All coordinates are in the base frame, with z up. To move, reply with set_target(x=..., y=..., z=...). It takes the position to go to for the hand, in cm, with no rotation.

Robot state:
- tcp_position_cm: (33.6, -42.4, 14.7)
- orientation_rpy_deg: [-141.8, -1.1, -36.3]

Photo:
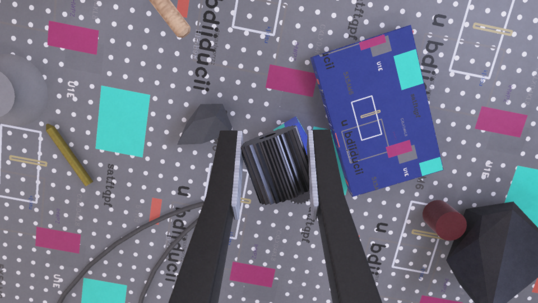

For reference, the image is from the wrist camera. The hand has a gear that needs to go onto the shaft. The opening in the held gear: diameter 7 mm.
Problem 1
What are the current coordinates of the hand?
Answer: (33.6, -42.4, 14.7)
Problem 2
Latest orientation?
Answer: [-141.8, -1.1, -36.3]
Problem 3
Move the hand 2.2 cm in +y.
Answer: set_target(x=33.6, y=-40.2, z=14.7)
